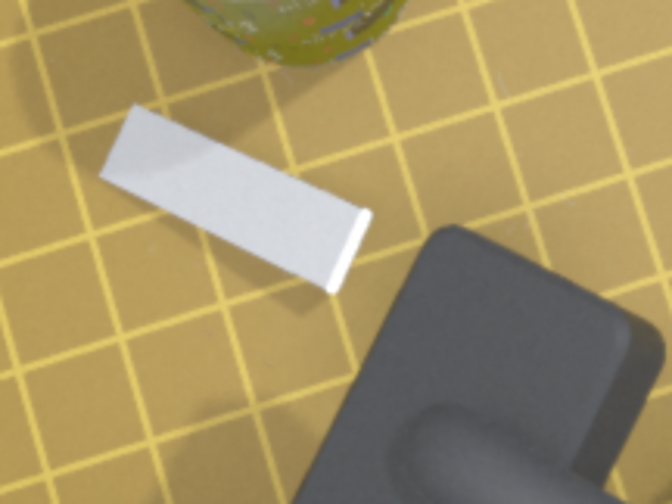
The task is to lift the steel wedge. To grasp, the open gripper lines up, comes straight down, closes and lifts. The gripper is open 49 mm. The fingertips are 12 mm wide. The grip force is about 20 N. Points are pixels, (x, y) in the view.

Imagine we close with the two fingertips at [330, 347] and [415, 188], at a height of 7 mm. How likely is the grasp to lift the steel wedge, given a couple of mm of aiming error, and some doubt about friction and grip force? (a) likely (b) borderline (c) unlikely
a
